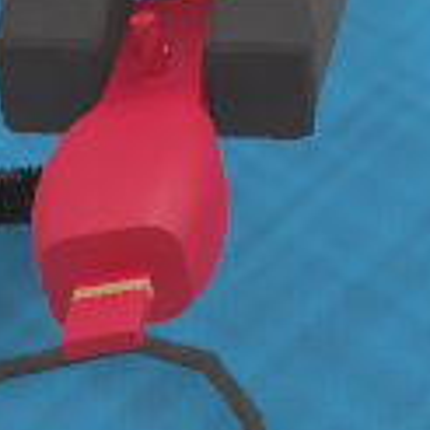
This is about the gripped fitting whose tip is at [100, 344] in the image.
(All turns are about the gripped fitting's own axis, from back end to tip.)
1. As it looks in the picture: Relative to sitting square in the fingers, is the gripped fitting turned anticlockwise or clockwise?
anticlockwise

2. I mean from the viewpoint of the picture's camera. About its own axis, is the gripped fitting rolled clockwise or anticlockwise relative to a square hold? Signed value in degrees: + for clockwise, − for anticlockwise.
-11

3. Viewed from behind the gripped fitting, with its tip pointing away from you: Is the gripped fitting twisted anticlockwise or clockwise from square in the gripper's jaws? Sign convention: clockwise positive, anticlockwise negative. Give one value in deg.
11

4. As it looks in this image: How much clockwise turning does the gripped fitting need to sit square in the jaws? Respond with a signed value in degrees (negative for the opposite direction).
11
